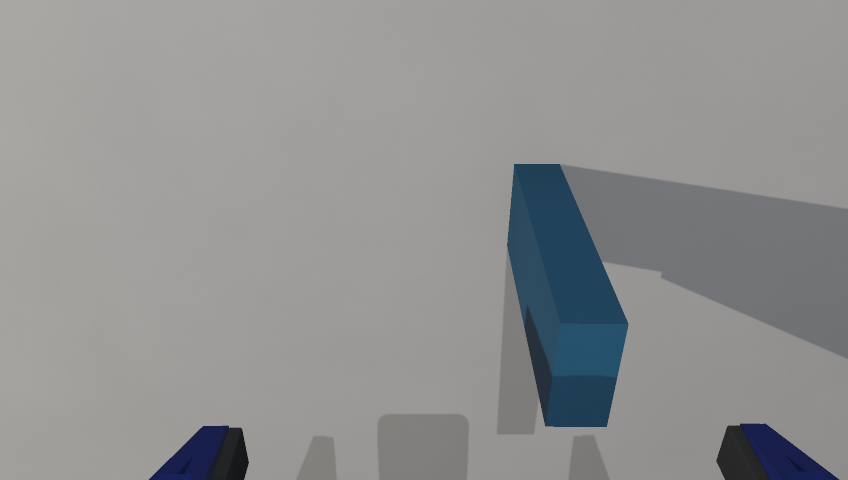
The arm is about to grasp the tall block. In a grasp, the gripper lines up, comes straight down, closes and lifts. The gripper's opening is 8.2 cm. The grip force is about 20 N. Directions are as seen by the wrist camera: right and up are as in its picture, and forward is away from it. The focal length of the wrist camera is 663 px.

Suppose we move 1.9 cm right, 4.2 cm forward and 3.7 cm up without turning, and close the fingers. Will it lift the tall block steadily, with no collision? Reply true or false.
true
